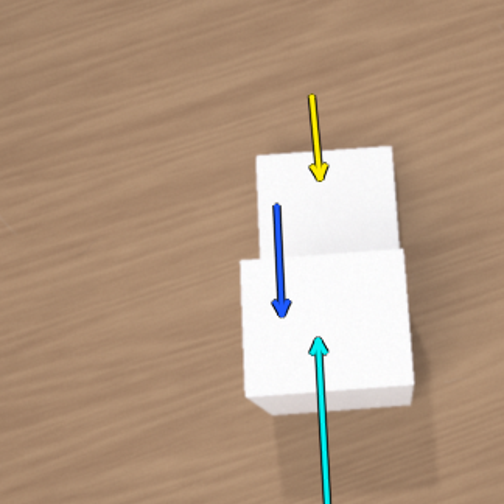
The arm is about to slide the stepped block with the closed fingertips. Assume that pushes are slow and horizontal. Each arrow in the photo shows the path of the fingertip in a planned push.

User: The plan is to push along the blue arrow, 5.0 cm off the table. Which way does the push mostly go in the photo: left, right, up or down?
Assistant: down

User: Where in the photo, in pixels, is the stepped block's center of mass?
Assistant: [331, 310]

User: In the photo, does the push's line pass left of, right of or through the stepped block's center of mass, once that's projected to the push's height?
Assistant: Left of it

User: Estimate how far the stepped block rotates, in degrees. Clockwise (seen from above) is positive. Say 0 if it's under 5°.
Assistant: -31
